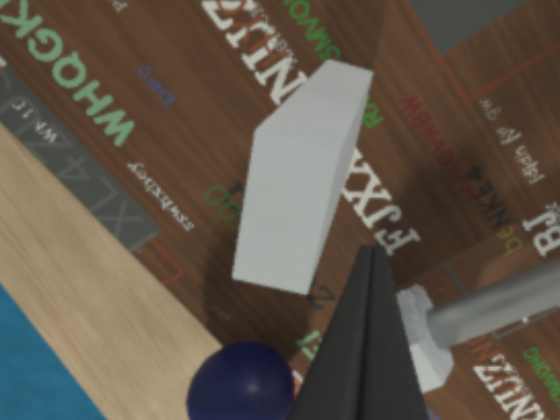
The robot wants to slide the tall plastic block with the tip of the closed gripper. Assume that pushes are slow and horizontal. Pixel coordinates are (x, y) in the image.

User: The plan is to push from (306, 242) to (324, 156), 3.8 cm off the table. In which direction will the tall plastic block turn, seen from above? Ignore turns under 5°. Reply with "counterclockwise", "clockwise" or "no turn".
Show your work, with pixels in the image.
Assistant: In the image, it goes mostly up.
The center of mass is at (320, 149). Projected to the push's height, it's at (329, 131).
The push's line passes through the center of mass.
Pushing up, through the center of mass, slides it with almost no turn.
Answer: no turn
